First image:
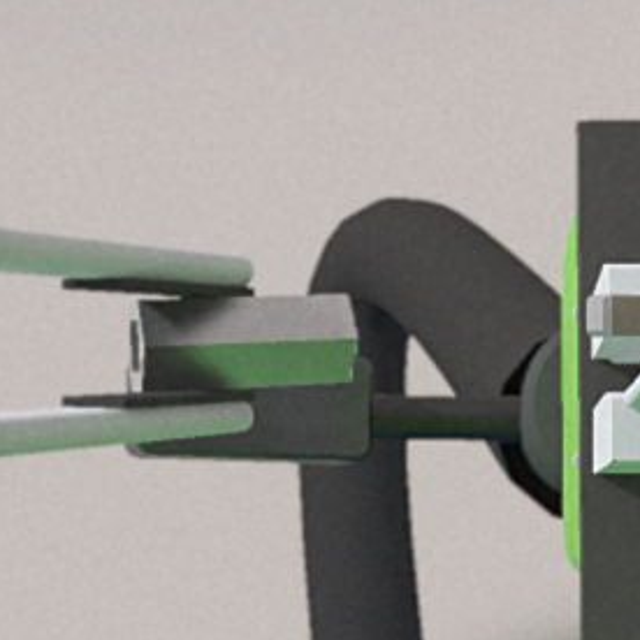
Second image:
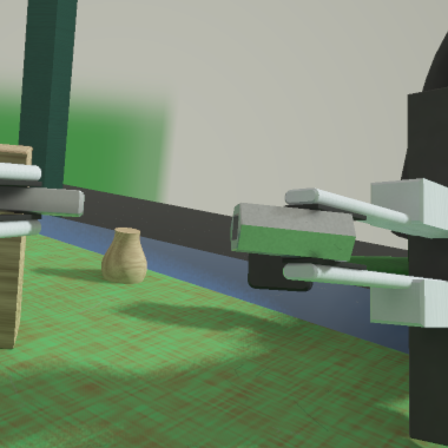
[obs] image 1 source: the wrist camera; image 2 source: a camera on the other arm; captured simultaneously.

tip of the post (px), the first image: (594, 315)
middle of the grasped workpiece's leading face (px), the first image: (341, 338)
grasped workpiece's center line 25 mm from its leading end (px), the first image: (160, 345)
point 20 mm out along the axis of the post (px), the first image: (473, 313)
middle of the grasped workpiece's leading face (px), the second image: (235, 227)
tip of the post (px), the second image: (83, 204)
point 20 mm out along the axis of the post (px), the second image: (160, 208)
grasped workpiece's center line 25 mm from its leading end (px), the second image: (332, 237)
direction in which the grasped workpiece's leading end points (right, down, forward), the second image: [-0.99, -0.10, 0.00]
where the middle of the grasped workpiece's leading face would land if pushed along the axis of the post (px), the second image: (82, 217)
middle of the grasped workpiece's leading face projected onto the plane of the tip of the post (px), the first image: (589, 340)
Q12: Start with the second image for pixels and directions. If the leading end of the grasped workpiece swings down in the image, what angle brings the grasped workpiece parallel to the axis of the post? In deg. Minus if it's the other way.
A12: 2
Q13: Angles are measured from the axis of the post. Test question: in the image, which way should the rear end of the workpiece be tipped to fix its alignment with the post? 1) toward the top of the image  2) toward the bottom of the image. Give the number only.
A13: 1
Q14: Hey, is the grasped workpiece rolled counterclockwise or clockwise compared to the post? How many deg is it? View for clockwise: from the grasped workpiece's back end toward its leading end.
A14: clockwise, 1 deg
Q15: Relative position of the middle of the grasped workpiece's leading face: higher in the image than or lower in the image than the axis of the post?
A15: lower
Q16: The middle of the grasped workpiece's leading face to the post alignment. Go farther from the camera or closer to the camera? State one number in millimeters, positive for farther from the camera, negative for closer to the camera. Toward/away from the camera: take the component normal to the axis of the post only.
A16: 1.9
